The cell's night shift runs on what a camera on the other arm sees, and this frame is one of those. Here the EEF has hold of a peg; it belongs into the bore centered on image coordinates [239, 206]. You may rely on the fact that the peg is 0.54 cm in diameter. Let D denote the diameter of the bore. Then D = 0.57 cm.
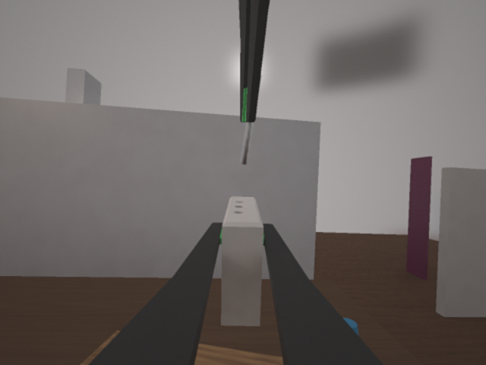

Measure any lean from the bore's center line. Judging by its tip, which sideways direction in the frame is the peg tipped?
Left
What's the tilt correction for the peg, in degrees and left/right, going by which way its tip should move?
8° right
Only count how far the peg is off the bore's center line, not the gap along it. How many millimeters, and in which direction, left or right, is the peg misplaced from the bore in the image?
2.1 mm, right
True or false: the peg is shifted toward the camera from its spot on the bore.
False
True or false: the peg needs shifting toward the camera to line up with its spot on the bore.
True
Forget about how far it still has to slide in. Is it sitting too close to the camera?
No
